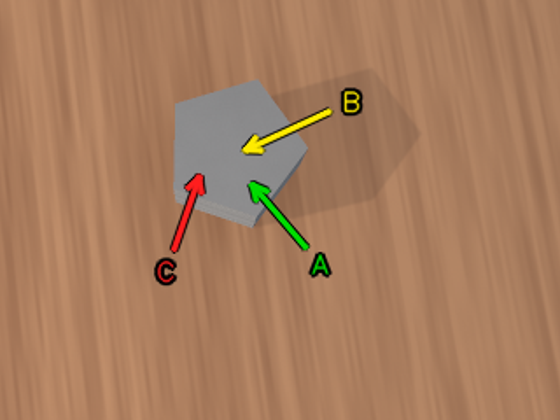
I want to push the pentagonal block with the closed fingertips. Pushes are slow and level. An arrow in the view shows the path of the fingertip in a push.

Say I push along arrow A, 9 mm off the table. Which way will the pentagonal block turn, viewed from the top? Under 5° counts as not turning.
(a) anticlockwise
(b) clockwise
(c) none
c
